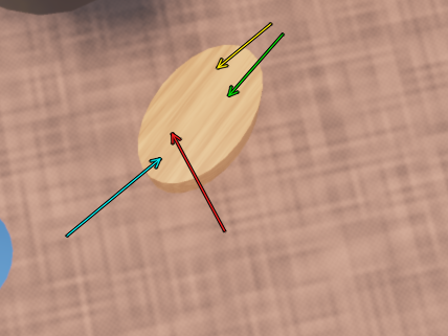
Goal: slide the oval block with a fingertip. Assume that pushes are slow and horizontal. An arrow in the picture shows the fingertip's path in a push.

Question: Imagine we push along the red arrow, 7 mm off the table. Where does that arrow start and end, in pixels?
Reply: From [224, 231] to [172, 134]

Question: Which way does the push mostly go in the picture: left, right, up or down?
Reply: up

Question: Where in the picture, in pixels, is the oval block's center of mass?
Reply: [201, 121]

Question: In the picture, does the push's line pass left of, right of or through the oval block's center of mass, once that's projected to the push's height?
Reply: Left of it

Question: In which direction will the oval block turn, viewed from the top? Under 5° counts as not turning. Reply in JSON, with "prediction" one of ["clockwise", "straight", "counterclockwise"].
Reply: {"prediction": "clockwise"}
